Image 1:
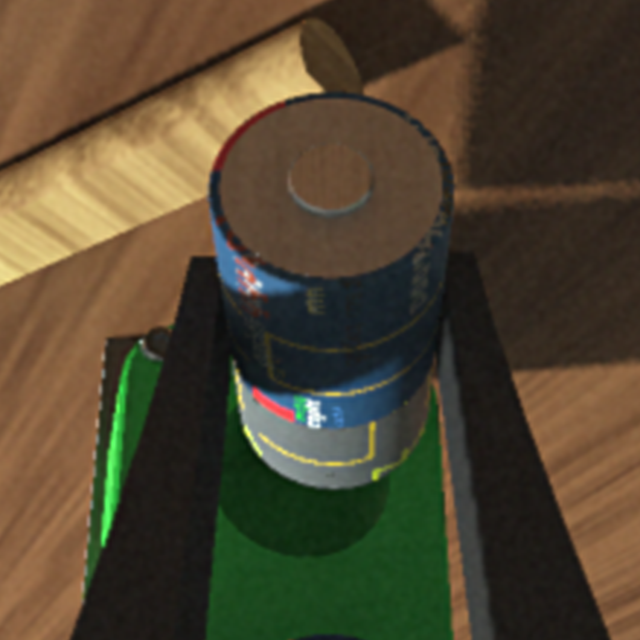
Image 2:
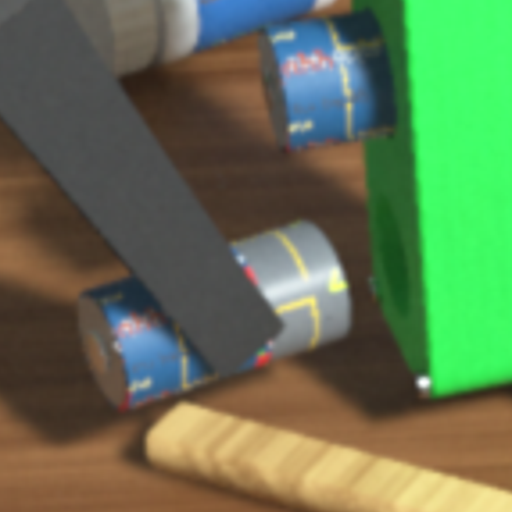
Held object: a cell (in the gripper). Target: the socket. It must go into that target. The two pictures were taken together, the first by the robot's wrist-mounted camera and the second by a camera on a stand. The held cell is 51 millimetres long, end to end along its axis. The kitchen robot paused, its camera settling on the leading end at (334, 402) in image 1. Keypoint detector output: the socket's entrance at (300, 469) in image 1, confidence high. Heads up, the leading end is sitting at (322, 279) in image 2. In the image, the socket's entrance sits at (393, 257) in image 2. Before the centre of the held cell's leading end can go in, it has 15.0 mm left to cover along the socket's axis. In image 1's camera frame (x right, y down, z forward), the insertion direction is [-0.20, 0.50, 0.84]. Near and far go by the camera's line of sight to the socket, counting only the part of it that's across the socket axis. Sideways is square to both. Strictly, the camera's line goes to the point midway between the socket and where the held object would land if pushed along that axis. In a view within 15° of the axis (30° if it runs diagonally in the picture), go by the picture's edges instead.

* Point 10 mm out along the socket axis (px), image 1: (313, 439)
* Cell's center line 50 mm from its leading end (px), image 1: (330, 184)
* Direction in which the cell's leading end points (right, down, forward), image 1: [0.03, 0.51, 0.86]
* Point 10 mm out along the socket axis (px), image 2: (346, 265)
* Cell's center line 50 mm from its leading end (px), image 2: (101, 351)
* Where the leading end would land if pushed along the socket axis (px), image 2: (391, 266)
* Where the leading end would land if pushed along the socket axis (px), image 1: (312, 449)

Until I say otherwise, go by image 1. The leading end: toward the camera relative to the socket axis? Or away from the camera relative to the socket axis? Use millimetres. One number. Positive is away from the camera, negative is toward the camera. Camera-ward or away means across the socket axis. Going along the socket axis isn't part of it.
3.9

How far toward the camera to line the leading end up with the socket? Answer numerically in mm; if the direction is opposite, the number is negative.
3.9

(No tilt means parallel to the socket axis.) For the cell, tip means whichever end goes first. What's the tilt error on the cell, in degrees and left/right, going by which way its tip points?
12° right

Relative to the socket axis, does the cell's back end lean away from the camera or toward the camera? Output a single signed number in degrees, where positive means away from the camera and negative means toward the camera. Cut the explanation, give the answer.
-5

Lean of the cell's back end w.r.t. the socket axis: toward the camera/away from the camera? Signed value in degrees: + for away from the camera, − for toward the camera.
-5

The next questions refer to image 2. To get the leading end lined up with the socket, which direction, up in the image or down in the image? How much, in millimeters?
Up, 1.9 mm

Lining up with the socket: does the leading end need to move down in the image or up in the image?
Up

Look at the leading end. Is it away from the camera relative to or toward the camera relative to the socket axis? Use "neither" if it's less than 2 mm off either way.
Away

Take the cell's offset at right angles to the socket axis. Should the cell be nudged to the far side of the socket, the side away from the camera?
No
